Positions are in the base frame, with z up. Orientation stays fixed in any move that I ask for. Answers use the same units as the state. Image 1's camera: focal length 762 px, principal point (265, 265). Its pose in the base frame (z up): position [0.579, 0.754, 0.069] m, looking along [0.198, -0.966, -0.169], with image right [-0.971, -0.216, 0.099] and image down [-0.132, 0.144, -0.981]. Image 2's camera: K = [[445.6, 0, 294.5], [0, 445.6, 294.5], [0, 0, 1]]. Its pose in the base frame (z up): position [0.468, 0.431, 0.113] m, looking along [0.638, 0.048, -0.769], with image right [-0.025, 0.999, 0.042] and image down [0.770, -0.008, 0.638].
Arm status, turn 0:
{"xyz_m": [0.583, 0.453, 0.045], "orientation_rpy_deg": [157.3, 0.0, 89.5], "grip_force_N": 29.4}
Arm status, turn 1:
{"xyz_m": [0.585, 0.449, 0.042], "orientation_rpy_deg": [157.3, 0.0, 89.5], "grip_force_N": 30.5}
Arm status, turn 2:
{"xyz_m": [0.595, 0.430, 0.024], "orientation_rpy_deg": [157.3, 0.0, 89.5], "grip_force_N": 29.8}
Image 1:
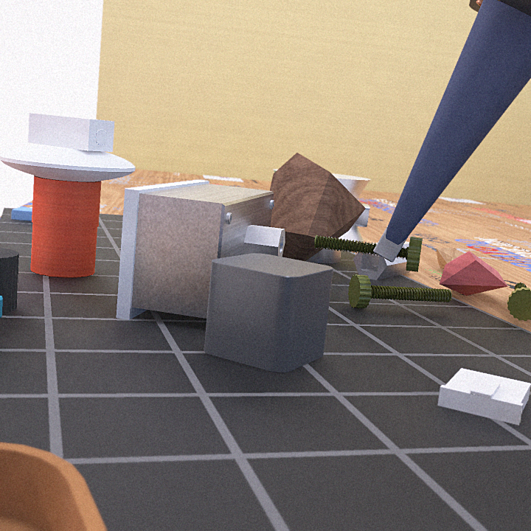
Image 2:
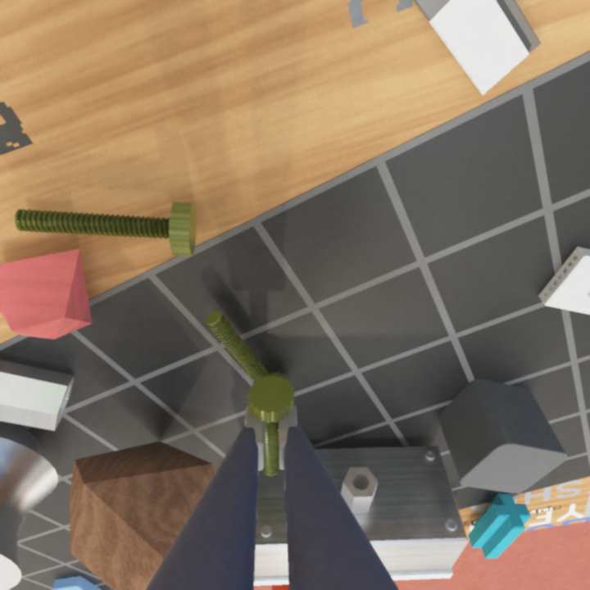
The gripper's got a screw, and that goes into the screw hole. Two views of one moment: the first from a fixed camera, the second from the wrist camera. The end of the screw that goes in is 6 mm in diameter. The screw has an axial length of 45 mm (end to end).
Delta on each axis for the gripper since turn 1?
[0.010, -0.019, -0.018]
